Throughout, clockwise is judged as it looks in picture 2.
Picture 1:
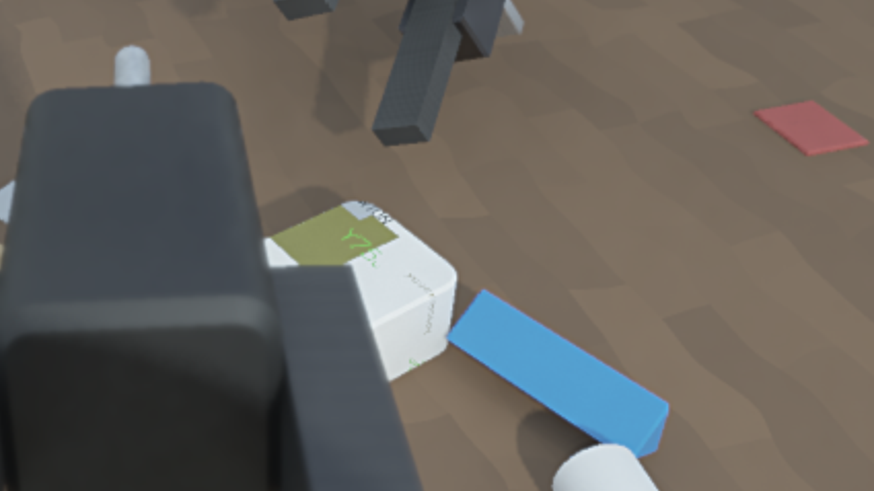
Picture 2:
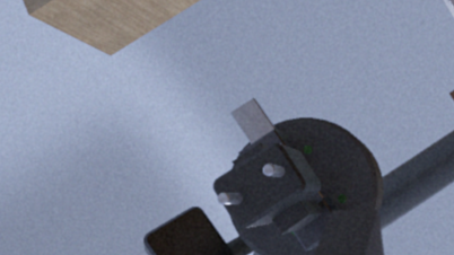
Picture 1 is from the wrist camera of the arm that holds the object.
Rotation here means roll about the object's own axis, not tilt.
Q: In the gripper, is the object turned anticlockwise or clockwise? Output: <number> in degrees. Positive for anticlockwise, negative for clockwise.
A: -2
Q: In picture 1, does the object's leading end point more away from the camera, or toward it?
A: away
